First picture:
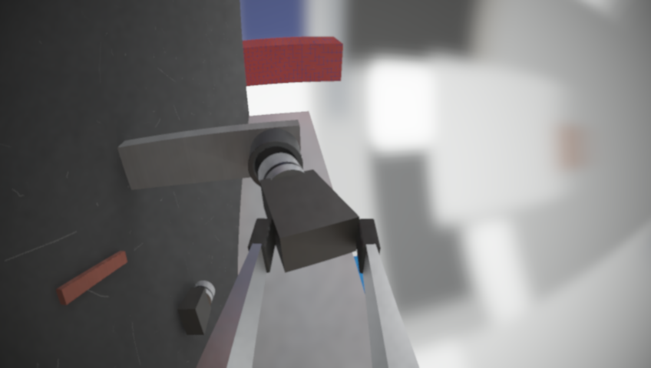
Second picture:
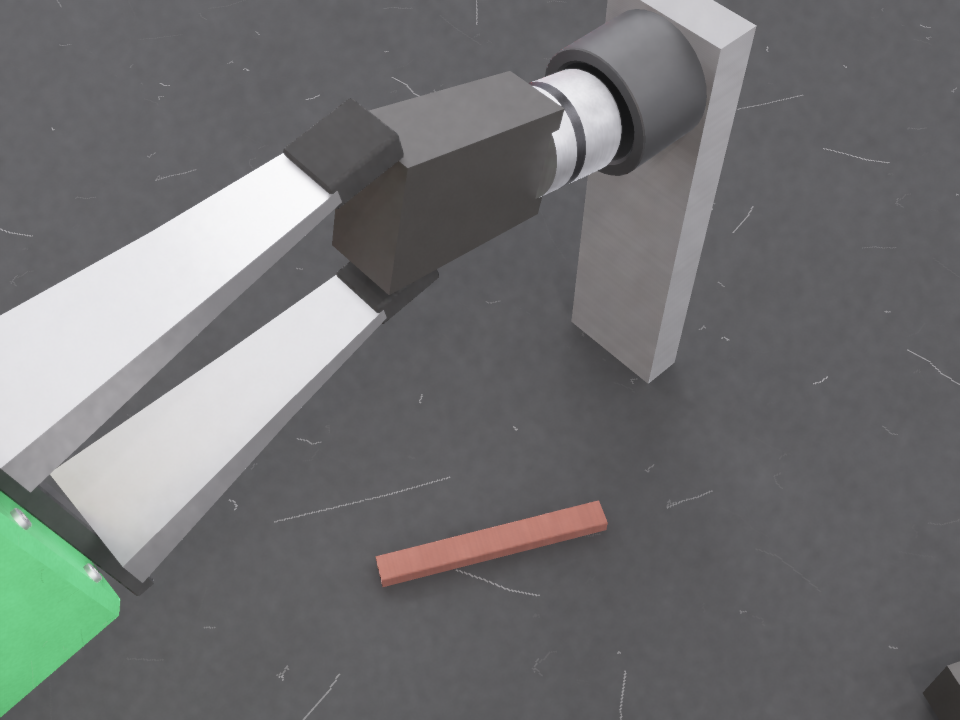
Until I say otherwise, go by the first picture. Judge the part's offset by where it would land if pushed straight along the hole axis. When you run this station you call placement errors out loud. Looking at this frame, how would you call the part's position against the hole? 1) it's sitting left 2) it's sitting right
2
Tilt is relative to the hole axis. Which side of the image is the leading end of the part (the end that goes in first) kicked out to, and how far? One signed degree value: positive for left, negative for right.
13°
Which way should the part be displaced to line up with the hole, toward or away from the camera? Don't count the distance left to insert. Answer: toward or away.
toward
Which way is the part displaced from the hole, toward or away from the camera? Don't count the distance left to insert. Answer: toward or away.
away
